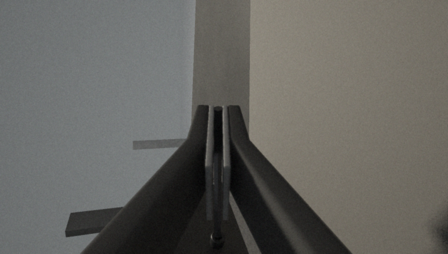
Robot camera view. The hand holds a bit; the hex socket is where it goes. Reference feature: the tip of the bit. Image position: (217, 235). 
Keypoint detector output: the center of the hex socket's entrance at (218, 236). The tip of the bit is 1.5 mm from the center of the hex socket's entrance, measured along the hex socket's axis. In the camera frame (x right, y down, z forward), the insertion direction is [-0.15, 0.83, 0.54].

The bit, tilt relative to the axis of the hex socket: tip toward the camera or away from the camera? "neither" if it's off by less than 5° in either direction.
neither
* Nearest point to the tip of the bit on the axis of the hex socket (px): (218, 234)
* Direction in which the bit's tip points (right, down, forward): [-0.02, 0.85, 0.52]
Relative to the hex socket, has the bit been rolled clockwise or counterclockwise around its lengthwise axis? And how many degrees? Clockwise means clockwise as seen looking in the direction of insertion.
Hard to tell from this view: probably between 21° clockwise and 15° counterclockwise. A closer look or another angle would help.
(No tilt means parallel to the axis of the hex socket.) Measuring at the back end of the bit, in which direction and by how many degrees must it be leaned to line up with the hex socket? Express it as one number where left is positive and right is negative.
-8°
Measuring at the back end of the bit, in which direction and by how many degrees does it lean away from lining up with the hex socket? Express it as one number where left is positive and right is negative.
+8°
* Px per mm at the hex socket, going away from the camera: 1.6
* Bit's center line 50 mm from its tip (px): (218, 164)
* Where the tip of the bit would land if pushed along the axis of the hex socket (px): (217, 236)
